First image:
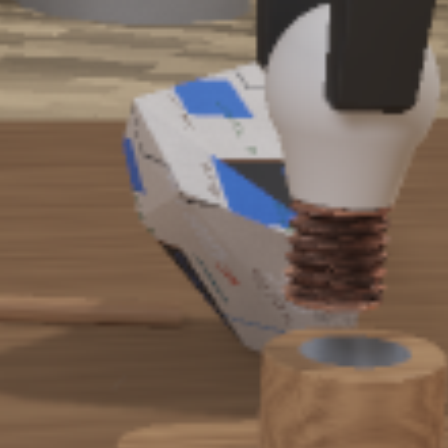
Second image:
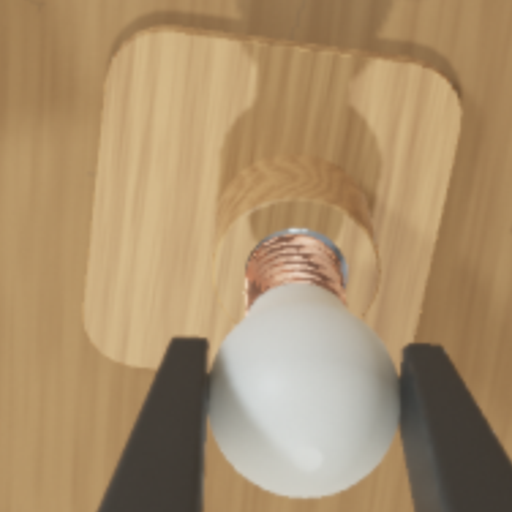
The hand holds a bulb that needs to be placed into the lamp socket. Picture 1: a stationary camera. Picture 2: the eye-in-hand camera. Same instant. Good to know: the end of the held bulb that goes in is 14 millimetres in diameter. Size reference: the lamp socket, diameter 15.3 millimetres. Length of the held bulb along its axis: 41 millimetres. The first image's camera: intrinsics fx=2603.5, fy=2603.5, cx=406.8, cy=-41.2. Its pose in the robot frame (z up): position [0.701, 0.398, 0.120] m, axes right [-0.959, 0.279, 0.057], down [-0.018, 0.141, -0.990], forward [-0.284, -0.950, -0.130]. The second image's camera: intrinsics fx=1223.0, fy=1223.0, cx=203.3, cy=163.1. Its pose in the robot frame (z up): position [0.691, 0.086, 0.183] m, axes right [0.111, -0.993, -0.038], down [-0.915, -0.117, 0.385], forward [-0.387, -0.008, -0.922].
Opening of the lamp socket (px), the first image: [355, 351]
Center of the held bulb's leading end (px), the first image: [332, 300]
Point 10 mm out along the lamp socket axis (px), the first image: [359, 279]
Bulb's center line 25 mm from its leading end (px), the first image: [349, 116]
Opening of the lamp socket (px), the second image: [296, 275]
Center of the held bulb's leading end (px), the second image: [293, 274]
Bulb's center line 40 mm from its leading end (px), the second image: [307, 456]
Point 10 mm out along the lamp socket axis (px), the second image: [298, 308]
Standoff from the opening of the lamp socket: 7.5 mm
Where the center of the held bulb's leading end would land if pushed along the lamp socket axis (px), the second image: [291, 250]
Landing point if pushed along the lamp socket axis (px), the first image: [329, 354]

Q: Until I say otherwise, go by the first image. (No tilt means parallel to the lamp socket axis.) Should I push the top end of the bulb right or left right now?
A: Left

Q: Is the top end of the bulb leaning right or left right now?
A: Right

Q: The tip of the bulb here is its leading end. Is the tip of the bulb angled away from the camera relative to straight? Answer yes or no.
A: no

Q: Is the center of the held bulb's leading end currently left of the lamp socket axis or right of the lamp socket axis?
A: Left

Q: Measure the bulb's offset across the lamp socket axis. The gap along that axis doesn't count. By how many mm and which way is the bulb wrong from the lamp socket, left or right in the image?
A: 3.5 mm left

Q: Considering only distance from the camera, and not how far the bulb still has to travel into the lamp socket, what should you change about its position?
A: Move it farther from the camera

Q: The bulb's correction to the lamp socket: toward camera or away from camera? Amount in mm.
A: Away from camera, 2.2 mm.

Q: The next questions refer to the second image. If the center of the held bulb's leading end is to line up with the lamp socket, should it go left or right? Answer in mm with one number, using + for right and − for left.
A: 0.4
